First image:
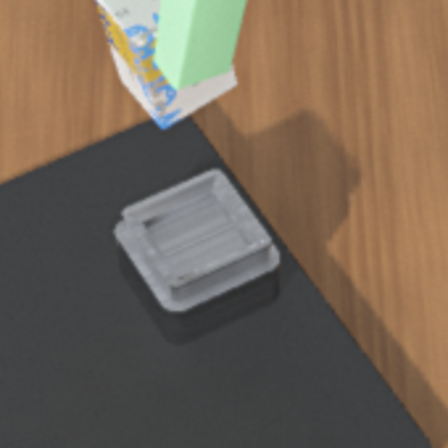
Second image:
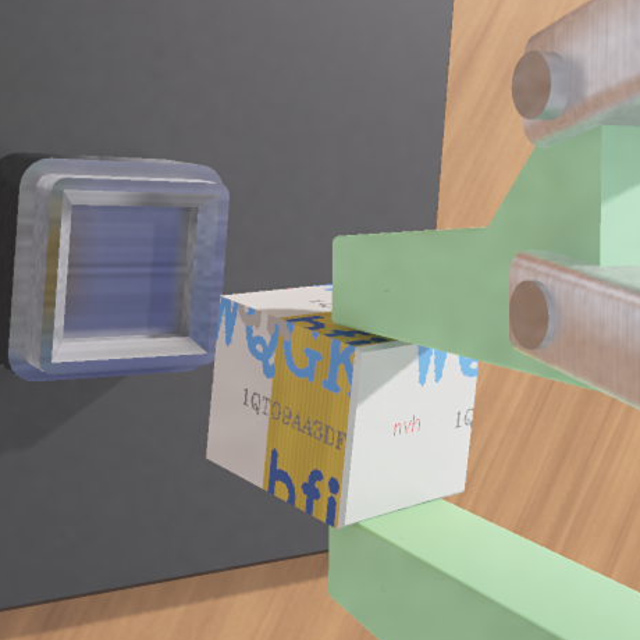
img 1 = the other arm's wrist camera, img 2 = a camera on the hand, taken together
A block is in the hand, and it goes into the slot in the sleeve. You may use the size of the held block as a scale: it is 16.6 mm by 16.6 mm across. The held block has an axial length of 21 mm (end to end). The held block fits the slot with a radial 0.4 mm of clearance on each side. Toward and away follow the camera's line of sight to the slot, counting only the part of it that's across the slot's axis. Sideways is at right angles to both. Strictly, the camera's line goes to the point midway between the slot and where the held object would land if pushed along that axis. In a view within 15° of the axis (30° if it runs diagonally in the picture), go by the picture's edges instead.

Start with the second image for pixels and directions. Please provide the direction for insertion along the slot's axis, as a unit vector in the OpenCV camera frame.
[-0.60, -0.07, 0.80]
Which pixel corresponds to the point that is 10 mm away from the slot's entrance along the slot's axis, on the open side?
(173, 287)
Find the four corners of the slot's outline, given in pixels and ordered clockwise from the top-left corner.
(77, 206), (205, 208), (195, 339), (68, 346)
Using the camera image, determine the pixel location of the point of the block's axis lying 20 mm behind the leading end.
(410, 422)
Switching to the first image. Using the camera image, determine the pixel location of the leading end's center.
(178, 84)
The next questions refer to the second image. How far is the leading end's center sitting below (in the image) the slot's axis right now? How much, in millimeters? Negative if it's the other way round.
4.2
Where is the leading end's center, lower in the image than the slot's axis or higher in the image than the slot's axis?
Lower
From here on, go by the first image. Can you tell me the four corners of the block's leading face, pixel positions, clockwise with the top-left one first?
(124, 82), (193, 40), (234, 86), (164, 128)
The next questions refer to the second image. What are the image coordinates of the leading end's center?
(276, 365)
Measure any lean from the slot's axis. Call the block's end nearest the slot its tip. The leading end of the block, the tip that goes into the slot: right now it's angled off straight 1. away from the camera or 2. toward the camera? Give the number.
2
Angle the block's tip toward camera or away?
away
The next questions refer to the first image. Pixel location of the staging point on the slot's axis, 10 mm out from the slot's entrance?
(194, 193)
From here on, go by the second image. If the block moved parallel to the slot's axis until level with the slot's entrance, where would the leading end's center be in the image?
(136, 309)
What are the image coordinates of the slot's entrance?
(138, 275)
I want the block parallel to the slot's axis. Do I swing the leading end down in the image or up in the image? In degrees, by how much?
Down, 1°
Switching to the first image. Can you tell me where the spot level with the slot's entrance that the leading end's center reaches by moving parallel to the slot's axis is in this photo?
(186, 212)
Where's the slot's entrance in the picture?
(196, 226)
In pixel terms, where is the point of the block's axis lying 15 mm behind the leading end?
(161, 21)
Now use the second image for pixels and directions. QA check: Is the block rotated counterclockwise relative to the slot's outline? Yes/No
Yes
